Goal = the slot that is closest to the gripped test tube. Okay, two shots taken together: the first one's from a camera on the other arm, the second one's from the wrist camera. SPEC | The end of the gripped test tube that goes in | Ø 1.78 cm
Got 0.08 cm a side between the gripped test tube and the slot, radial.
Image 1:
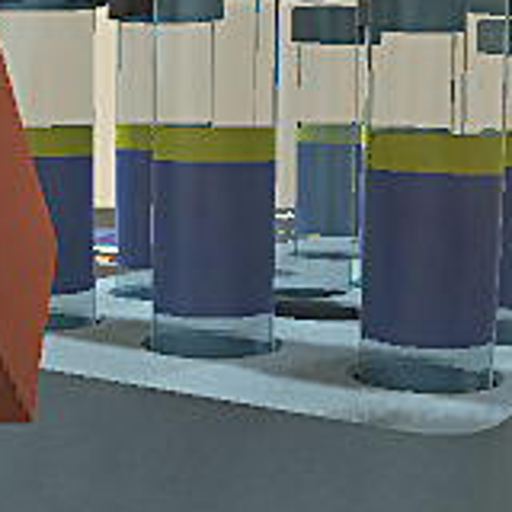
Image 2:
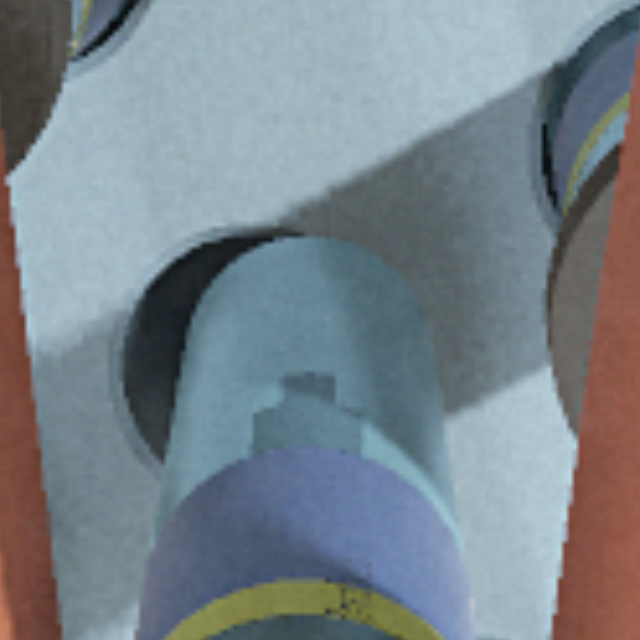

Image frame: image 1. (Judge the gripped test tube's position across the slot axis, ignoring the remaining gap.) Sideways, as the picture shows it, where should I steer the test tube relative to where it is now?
Further right

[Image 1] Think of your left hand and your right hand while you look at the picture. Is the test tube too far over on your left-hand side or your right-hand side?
It's too far over on the left-hand side.

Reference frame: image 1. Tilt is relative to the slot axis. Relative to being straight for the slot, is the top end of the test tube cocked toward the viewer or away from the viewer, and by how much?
Away from the viewer, 3°

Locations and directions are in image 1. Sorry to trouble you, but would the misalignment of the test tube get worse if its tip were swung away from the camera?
No

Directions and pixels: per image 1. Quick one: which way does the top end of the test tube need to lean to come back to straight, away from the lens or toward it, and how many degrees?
Toward the lens, 3°

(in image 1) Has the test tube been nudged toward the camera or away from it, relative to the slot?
Away from it

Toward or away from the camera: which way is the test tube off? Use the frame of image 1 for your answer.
Away from the camera

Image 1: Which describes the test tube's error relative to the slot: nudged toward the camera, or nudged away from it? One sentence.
It's nudged away from the camera.
